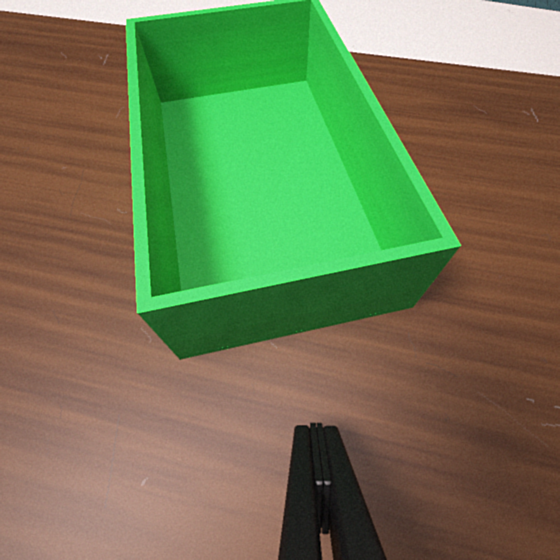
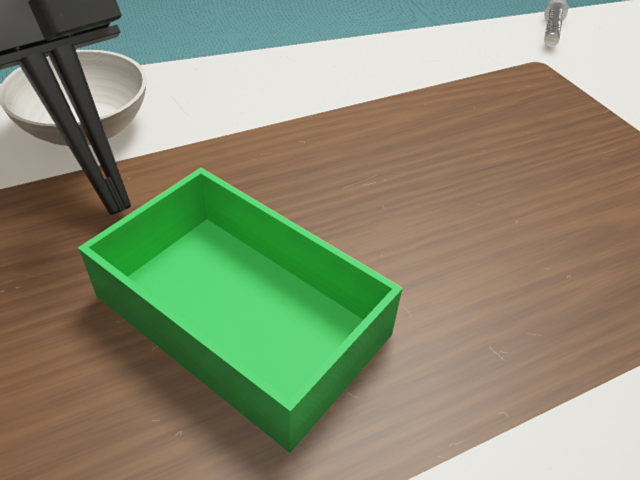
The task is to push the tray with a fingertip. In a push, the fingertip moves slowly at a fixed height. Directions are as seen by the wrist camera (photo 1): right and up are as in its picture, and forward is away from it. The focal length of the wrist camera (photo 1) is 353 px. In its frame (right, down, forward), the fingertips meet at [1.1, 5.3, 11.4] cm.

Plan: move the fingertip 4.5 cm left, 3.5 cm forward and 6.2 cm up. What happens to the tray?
It slides, and turns clockwise by about 15° (seen from above).
